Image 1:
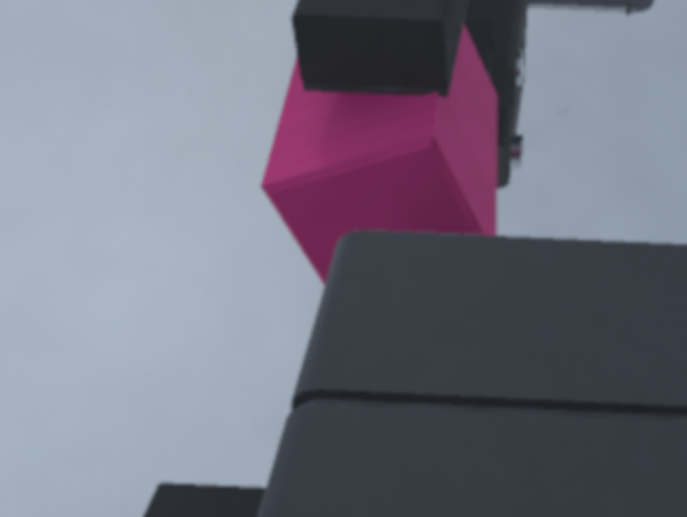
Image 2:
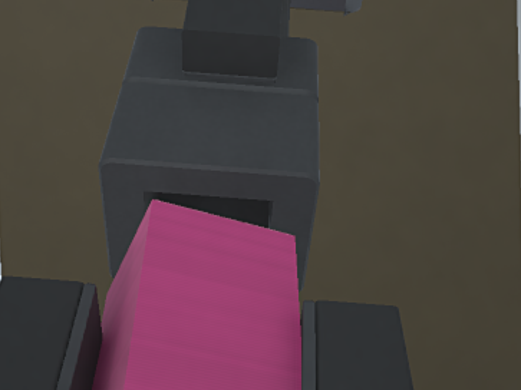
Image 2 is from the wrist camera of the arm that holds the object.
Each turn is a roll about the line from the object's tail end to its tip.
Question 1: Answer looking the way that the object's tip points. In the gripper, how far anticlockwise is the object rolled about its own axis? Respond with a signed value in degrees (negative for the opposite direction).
-19
